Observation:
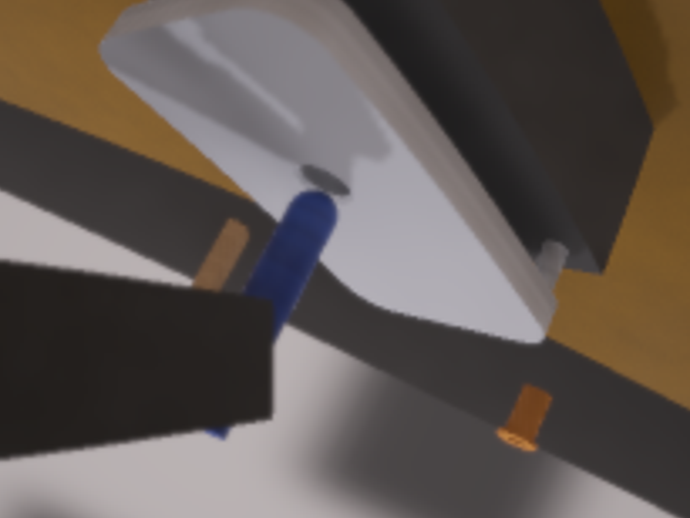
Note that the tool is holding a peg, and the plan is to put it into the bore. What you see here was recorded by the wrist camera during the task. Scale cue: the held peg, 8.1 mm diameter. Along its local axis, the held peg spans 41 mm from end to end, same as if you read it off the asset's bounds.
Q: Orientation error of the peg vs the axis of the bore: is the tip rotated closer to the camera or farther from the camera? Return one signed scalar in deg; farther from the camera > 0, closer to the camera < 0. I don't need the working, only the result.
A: 3
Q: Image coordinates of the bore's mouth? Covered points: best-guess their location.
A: (322, 183)
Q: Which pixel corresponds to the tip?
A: (323, 194)
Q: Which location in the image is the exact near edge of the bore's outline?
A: (328, 174)
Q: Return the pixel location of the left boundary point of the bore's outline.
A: (298, 170)
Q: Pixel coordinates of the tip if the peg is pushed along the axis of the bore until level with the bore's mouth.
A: (327, 187)
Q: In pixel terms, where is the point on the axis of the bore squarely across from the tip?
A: (318, 191)
